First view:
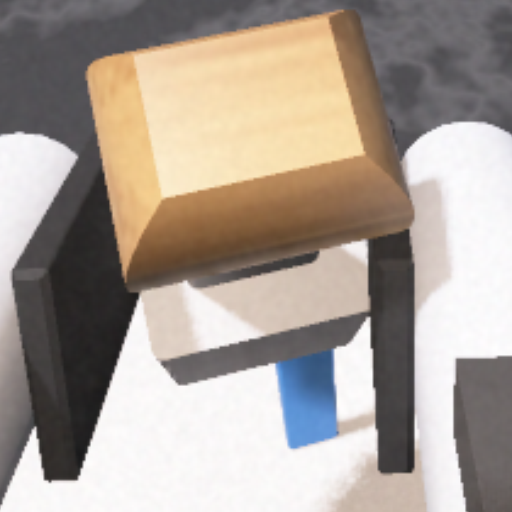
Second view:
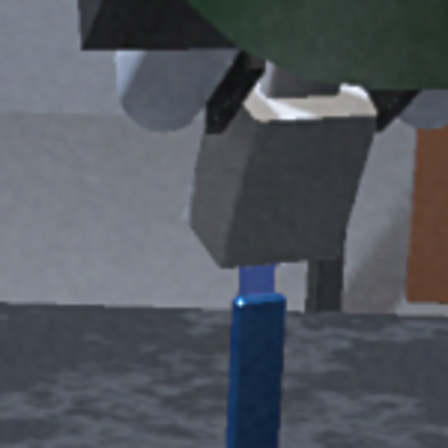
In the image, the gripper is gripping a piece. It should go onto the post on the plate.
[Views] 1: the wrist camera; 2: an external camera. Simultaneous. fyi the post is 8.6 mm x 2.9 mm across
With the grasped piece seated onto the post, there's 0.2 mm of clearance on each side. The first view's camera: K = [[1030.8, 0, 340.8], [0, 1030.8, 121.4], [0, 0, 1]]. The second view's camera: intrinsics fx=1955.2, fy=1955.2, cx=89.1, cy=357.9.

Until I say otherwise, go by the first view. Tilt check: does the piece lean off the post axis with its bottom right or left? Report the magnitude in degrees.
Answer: 2° left
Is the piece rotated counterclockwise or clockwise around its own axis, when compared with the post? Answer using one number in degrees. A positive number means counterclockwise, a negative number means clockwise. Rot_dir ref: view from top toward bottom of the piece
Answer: -1
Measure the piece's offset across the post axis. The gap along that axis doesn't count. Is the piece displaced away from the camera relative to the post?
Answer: No
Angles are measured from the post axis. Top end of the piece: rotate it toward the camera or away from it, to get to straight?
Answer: Away
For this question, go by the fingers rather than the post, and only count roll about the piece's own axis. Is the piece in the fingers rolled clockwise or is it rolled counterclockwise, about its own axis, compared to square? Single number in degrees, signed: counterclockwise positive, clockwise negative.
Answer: 13
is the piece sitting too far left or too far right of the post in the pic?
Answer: too far left
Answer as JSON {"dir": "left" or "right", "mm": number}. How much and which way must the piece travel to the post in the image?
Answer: {"dir": "right", "mm": 5.4}
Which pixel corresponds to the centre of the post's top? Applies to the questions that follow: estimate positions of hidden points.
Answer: [294, 259]
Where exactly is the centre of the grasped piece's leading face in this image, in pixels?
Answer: [252, 302]
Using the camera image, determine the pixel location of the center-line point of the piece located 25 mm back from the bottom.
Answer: [251, 253]
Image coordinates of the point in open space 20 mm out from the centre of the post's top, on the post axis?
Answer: [284, 161]
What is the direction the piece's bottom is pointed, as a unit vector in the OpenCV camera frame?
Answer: [-0.08, 0.33, 0.94]
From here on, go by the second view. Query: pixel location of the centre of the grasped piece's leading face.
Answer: [260, 237]
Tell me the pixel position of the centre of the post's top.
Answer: [259, 295]
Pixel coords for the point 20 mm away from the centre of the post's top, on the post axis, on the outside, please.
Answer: [265, 164]
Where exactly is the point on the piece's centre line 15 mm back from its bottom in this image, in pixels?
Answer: [283, 148]
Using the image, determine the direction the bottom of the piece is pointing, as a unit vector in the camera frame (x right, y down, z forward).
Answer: [-0.16, 0.79, 0.59]
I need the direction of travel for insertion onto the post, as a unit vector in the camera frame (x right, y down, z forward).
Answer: [-0.02, 0.96, 0.30]
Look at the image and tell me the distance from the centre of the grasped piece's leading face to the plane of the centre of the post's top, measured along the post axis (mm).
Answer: 12.1
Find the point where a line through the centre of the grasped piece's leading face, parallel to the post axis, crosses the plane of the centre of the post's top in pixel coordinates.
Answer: [256, 319]
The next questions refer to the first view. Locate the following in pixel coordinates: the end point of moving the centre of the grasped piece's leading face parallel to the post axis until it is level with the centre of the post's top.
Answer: [261, 355]
